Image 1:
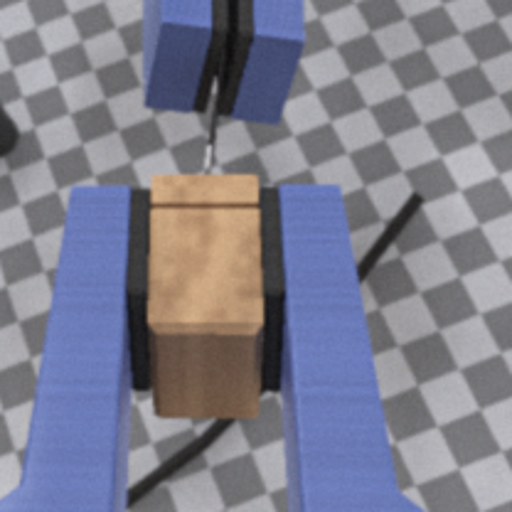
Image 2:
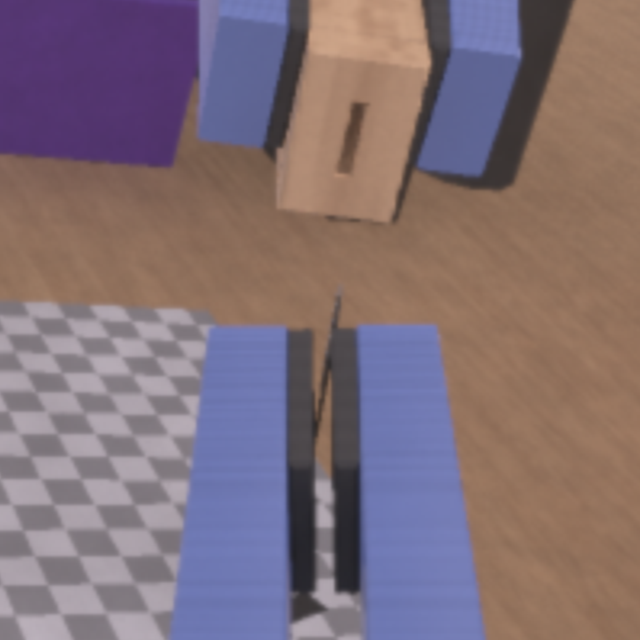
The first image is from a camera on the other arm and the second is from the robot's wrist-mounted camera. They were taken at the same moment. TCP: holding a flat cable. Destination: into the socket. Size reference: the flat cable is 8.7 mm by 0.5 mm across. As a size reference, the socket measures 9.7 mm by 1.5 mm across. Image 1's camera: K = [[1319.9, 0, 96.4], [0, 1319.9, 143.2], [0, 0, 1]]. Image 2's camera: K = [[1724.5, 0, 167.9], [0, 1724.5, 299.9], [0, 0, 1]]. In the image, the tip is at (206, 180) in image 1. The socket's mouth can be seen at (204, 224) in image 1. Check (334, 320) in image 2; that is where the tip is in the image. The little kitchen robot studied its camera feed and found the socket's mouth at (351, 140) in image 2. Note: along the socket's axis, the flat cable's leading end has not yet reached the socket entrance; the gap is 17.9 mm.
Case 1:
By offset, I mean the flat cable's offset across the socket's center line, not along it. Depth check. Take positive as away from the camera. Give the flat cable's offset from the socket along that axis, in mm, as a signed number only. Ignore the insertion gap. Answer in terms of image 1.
+12.4

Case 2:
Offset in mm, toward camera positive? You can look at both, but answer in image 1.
-12.4 mm

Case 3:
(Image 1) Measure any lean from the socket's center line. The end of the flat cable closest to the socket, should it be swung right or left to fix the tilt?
It should be swung right.

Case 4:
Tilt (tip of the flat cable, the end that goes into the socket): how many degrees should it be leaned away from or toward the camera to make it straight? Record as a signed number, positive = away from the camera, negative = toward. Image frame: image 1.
-16.5°

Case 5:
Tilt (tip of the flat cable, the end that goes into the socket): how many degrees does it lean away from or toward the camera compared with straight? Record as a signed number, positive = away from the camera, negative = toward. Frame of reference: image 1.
16.5°
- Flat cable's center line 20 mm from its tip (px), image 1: (222, 64)
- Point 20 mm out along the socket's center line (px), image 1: (204, 115)
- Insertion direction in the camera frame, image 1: [-0.05, 0.75, -0.65]
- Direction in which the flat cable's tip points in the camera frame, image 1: [-0.16, 0.90, -0.40]
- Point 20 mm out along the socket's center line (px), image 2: (359, 241)
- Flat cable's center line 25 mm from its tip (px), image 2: (320, 410)
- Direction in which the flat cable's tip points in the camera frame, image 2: [0.14, -0.34, 0.93]
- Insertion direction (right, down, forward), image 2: [0.04, -0.61, 0.79]
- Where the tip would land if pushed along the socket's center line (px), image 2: (329, 228)
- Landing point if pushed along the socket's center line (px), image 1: (207, 277)

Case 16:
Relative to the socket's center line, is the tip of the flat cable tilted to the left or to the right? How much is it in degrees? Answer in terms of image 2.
Right, 3.7 degrees

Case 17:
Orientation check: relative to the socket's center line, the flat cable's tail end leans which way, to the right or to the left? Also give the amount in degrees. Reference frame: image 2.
Left, 3.7 degrees
